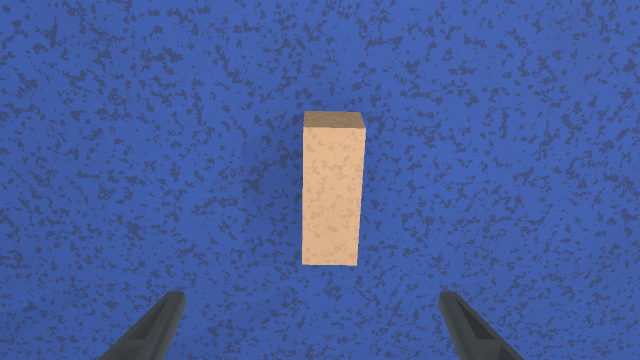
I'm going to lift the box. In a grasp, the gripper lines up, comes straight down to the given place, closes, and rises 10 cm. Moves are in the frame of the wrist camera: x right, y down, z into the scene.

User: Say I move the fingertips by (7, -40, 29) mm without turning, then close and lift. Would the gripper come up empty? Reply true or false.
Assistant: false
